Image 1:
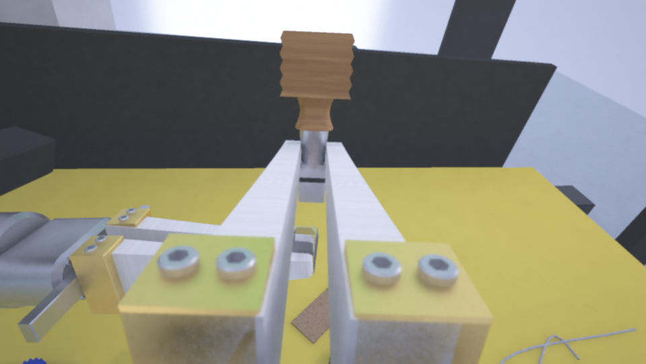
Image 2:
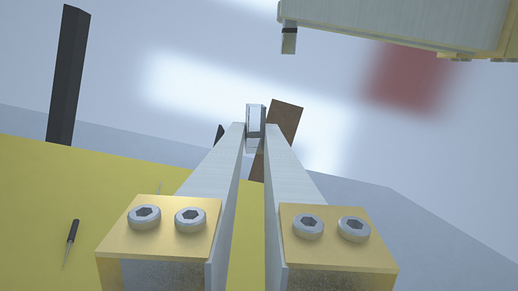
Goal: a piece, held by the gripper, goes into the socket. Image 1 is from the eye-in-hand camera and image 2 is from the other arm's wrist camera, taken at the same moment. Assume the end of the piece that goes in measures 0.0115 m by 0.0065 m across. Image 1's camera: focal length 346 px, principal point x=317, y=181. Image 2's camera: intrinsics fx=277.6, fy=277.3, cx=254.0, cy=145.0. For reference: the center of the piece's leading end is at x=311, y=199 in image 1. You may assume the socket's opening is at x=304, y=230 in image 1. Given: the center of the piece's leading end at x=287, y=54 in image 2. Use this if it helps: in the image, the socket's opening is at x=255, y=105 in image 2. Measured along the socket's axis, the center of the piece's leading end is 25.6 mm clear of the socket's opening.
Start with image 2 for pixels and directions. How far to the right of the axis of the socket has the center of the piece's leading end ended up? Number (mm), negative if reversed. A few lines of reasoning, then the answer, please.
Leading end at x=287, y=54, socket at x=255, y=105
Gap along the axis ≈ 25.6 mm
Pushed straight in, it lands at x=283, y=105
Its miss has a component of 28.0 px to the right
Scale that way ≈ 1.94 px/mm
Offset = 28.0 / 1.94 = 14.4 mm
Answer: +14.4

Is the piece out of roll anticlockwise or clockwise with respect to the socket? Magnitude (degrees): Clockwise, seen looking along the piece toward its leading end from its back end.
5° clockwise

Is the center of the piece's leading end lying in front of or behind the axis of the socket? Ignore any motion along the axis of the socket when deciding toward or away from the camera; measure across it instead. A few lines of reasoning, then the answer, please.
Image 2: leading end at x=287, y=54, socket at x=255, y=105
Image 1: leading end at x=311, y=199, socket at x=304, y=230
Let g be the gap along the axis, d the offset away from image 2's camera, and s the offset to the right in image 2
s ≈ 14.4 mm
In image 2 it looks 25.6 mm out along the axis: 0.99 g + 0.1 d - 0.01 s = 25.6
In image 1 it looks 1.8 mm across the axis (right is positive): 1.0 d - 0.06 s = 1.8
Solving: g = 25.7 mm, d = 2.7 mm
Answer: Behind

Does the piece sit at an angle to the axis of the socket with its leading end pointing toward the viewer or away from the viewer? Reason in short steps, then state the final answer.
If it were straight, the piece would be seen about 94° from end-on
It's seen about 91° from end-on
Its back end leans 94 - 91 = 3° toward the viewer, so its leading end points away from the viewer
Answer: Away
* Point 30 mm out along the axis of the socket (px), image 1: x=309, y=177
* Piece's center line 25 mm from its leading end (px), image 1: x=313, y=145
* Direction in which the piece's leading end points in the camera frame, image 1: [-0.04, 0.91, 0.40]
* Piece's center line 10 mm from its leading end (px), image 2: x=288, y=32
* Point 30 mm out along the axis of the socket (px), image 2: x=258, y=43
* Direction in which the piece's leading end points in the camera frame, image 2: [-0.05, 0.95, 0.30]
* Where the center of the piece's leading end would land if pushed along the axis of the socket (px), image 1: x=306, y=247

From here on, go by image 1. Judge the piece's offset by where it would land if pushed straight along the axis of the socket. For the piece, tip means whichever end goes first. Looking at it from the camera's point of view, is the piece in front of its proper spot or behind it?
front

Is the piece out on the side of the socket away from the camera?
No
